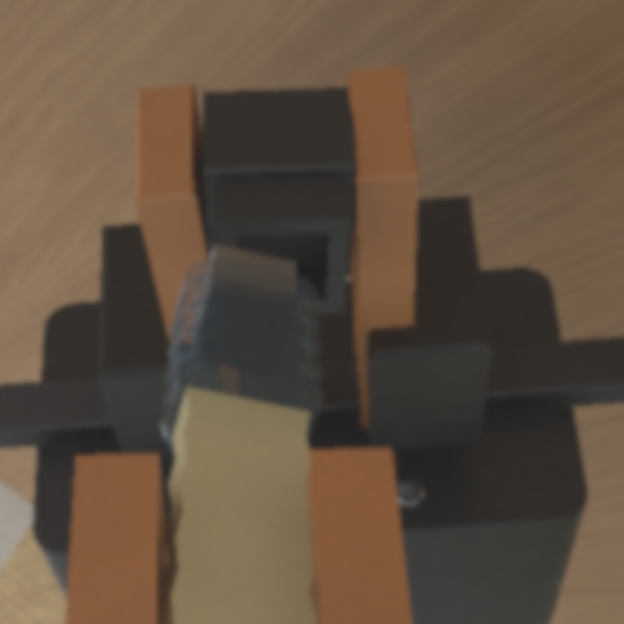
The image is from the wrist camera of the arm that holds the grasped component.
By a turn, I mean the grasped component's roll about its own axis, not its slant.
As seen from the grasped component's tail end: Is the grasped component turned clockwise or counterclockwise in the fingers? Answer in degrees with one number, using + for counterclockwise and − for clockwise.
-14.9

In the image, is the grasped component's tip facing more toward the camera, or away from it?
away

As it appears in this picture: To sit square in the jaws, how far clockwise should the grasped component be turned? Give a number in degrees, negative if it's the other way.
-14.9

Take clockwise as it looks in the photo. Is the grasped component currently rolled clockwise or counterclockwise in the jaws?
clockwise
